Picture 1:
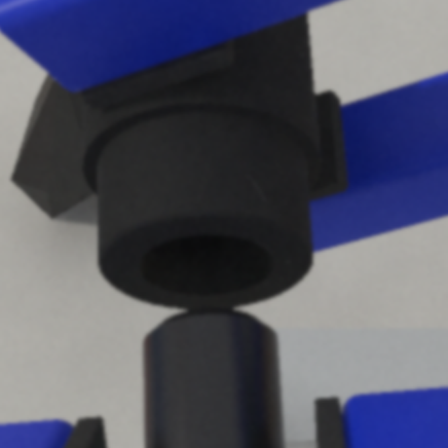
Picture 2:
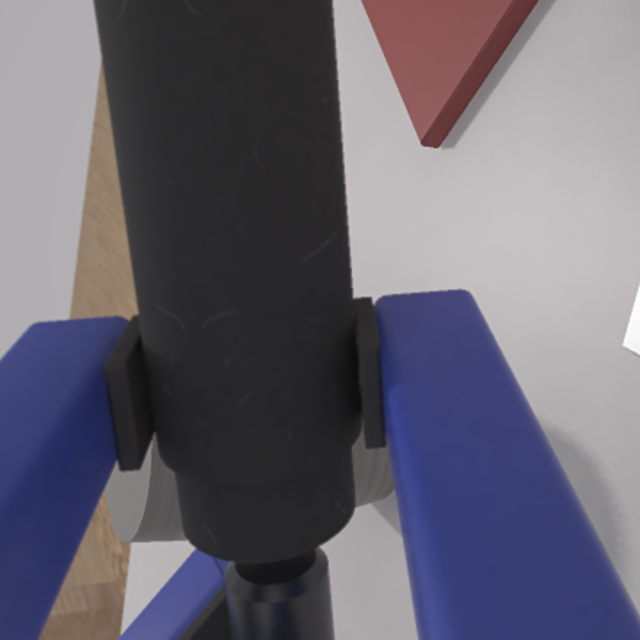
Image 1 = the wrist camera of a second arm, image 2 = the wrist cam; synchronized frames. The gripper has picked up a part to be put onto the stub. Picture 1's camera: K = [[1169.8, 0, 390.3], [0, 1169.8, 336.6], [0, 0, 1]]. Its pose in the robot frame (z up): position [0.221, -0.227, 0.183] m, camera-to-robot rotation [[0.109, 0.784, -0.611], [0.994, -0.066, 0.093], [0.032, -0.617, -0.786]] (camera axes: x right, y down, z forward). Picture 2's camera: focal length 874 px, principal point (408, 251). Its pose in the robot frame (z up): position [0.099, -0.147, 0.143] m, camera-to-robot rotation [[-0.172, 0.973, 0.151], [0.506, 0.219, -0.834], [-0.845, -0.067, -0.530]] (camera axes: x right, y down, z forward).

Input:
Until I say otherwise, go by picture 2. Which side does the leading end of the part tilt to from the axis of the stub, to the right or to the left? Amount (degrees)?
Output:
0 degrees
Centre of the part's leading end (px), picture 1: (207, 266)
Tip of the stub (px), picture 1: (210, 329)
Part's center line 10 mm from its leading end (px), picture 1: (203, 174)
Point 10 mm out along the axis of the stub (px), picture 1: (206, 233)
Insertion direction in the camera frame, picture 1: [0.10, 0.92, -0.39]
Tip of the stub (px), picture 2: (275, 558)
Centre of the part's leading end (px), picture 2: (270, 511)
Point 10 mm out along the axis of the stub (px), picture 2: (268, 484)
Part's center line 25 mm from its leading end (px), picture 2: (249, 309)
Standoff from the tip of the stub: 6.4 mm
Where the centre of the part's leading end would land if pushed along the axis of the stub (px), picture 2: (275, 558)
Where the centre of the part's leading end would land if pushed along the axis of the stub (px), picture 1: (210, 329)
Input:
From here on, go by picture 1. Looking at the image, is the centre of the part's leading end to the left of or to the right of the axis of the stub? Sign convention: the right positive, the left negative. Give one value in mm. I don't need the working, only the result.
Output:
-0.1
